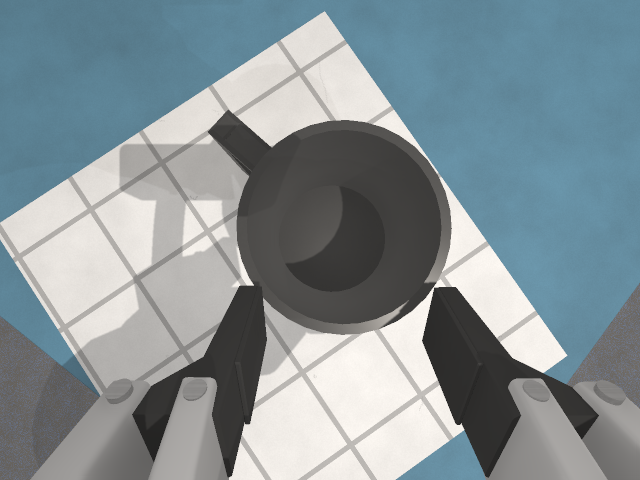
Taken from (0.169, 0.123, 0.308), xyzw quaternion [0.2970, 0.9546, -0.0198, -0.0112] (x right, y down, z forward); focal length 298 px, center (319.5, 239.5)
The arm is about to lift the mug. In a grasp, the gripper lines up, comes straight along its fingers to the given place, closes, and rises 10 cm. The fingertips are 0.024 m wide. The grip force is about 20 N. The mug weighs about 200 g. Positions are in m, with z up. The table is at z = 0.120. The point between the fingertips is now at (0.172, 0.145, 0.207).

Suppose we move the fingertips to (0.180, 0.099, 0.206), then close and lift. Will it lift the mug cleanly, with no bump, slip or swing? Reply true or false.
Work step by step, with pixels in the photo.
Open fingertips: (171, 213) and (331, 214)
Their height above the table: 0.086 m
Way in: clear.
The fingers overlap it by 0.008 m from their tips.
Width at the pads: 0.004 m
Once gripped, the pads press on it head-on.
Weight: about 200 g
Center of mass: (326, 226)
The pads can hold that.
Answer: true
